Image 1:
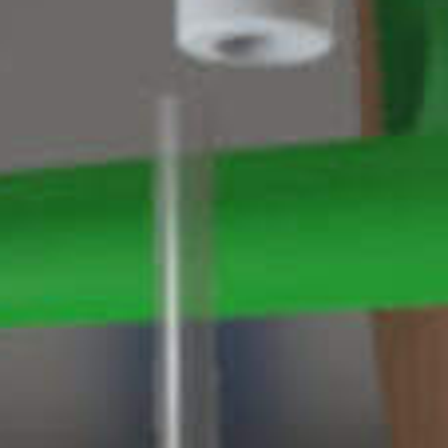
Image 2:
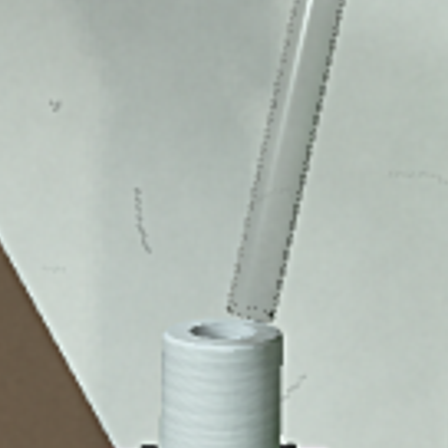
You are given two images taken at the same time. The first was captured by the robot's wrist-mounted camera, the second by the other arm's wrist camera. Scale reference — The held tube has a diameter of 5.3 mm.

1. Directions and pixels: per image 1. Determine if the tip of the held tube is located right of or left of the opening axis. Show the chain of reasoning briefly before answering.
Tip at (183, 97), opening at (256, 45)
Gap along the axis ≈ 3.6 mm
Pushed straight in, it lands at (183, 57)
Its miss has a component of 72.5 px left
Scale that way ≈ 11.41 px/mm
Offset = 72.5 / 11.41 = 6.4 mm
Answer: Left

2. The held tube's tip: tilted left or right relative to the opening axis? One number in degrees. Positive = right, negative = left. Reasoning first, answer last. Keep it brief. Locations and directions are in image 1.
Tip at (183, 97)
20 mm back along its center line: (185, 323)
If it were straight, that would be at (181, 323)
The difference has a component of 2.6 px right
At about 11.27 px/mm, that's 2.6 / 11.27 = 0.2 mm
Its tail end leans asin(0.2 / 20) = 1° that way, so its tip points left
Answer: -1

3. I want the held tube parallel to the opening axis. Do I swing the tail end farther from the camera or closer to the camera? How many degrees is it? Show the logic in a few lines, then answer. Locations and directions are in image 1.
If it were straight, the held tube would be seen about 76° from end-on
It's seen about 87° from end-on
Its tail end leans 87 - 76 = 11° farther from the camera, so its tip points closer to the camera
Answer: 11° closer

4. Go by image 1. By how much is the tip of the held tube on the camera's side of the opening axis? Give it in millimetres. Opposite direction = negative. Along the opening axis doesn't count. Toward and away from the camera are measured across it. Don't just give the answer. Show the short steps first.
Image 1: tip at (183, 97), opening at (256, 45)
Image 2: tip at (250, 313), opening at (223, 331)
Let g be the gap along the axis, d the offset away from image 1's camera, and s the offset to the right in image 1
s ≈ -6.4 mm
In image 1 it looks 4.5 mm out along the axis: 0.96 g + 0.27 d + 0.01 s = 4.5
In image 2 it looks 2.9 mm across the axis (right is positive): 0.99 d + 0.17 s = 2.9
Solving: g = 3.6 mm, d = 4.0 mm
Answer: -4.0
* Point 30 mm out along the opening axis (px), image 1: (255, 395)
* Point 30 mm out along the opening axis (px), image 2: (229, 62)
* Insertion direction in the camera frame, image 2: [-0.02, 1.00, -0.01]
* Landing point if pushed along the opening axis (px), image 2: (249, 347)
